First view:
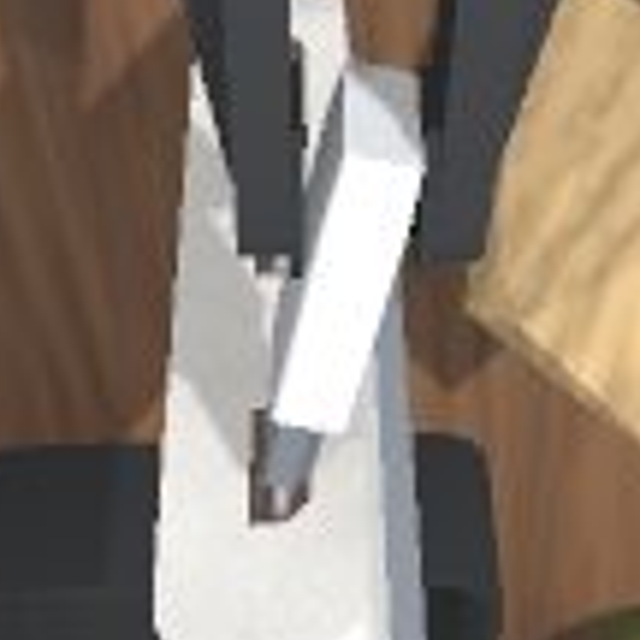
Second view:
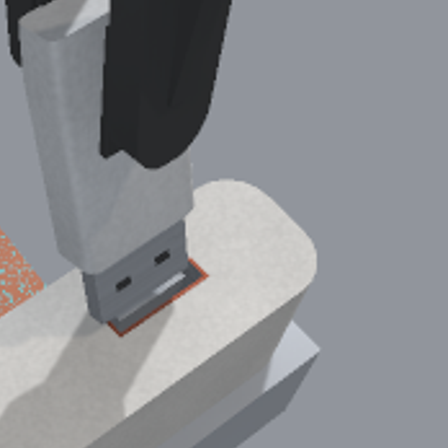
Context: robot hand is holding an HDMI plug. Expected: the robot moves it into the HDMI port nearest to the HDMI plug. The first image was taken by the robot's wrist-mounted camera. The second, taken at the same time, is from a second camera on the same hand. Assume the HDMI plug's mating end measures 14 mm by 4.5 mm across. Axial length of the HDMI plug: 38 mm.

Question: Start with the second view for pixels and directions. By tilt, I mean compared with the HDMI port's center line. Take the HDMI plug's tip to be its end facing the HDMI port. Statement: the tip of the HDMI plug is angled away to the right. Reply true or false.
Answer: true
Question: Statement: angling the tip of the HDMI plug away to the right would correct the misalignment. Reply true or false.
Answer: false
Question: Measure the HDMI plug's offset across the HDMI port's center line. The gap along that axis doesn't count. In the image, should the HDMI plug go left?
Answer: No
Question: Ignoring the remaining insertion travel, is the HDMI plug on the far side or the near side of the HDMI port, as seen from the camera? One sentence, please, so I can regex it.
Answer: It is on the near side.
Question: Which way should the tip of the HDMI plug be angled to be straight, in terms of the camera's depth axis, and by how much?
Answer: Away from the camera, 9.8°
